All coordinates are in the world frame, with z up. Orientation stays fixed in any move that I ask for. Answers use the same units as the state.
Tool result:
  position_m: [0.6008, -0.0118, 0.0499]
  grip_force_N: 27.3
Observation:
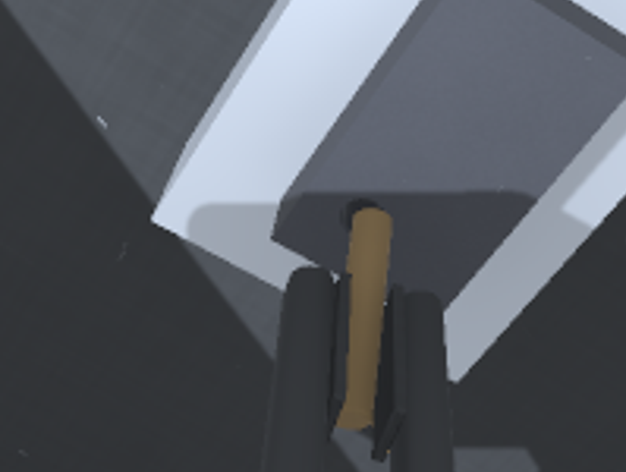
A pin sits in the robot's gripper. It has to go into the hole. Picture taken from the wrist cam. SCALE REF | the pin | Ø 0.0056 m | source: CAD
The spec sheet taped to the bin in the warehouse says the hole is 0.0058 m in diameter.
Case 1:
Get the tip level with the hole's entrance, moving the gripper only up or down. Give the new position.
[0.6008, -0.0118, 0.0490]
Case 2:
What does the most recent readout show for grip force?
27.3 N
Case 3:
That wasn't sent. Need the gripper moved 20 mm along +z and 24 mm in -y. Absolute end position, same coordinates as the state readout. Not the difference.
[0.6008, -0.0358, 0.0699]
